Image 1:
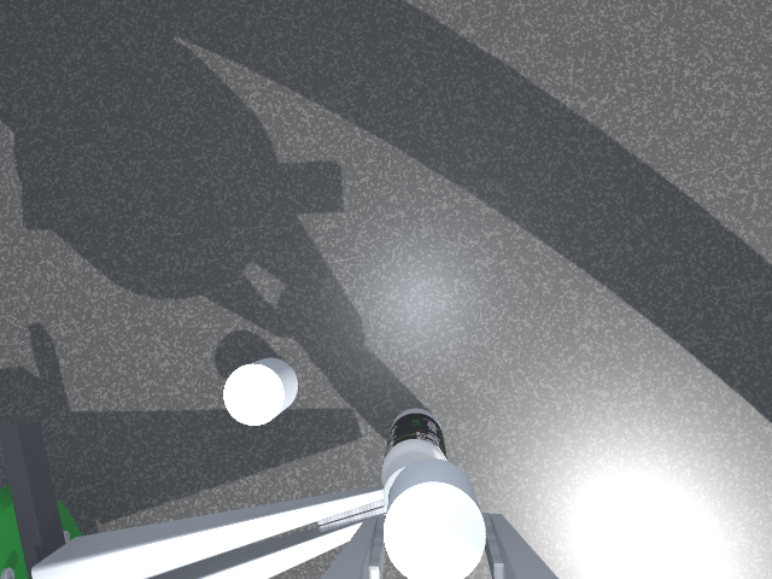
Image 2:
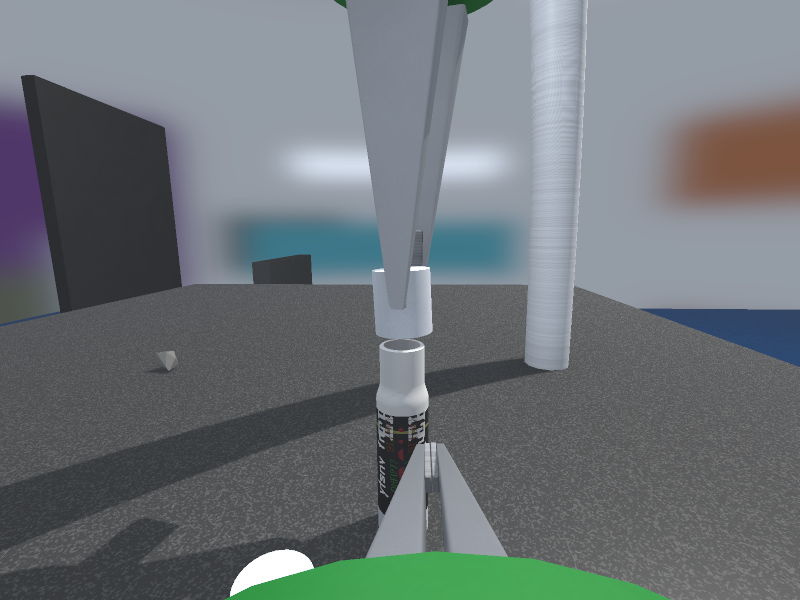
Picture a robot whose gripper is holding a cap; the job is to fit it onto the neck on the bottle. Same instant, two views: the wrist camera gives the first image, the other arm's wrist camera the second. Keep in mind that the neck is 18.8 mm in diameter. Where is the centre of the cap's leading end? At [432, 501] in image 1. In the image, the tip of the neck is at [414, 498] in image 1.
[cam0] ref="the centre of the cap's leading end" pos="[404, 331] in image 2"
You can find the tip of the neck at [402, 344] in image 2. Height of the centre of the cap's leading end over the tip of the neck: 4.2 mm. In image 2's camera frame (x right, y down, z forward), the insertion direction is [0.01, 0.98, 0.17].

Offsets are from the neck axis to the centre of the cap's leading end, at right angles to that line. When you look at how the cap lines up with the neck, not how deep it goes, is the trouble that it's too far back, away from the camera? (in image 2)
Yes

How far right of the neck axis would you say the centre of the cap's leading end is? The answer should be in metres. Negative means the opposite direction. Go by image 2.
0.0010

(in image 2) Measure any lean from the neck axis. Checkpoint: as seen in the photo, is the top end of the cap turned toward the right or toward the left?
left
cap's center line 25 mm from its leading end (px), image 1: [434, 531]
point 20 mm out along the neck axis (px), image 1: [414, 523]
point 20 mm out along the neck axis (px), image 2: [401, 297]
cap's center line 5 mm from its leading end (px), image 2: [403, 320]
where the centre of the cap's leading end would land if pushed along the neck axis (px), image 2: [404, 341]
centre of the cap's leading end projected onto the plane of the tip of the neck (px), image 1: [431, 496]
